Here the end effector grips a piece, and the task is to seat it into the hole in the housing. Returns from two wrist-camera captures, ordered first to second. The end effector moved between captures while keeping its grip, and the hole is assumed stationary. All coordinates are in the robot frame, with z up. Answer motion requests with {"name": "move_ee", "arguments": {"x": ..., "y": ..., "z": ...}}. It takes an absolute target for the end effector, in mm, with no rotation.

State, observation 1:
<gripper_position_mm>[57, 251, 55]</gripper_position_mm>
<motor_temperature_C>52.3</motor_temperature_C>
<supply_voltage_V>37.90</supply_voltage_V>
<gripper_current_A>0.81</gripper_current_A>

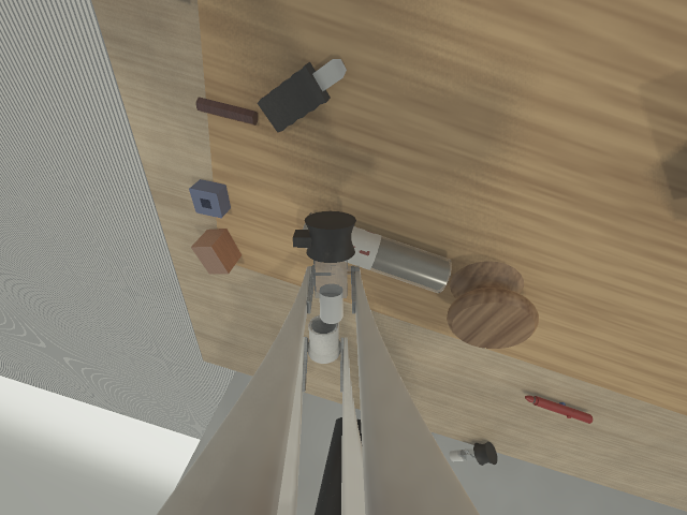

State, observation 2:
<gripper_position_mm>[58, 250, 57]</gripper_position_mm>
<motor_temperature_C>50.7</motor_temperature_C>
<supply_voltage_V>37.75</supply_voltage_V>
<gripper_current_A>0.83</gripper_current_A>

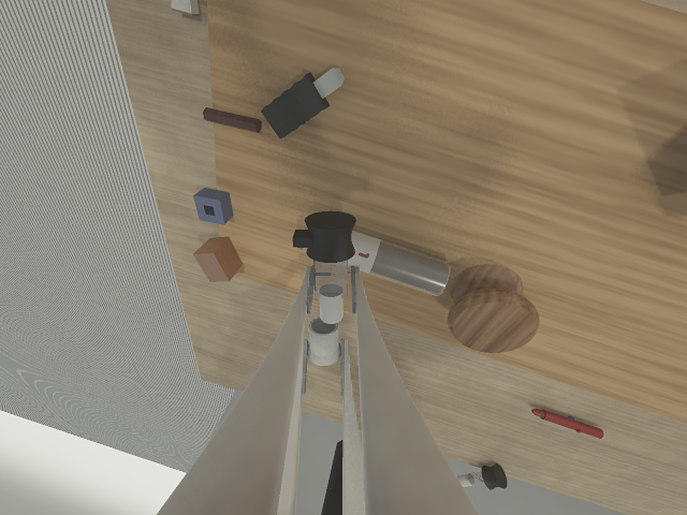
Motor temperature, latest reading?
50.7 C
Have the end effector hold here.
{"name": "move_ee", "arguments": {"x": 58, "y": 250, "z": 57}}
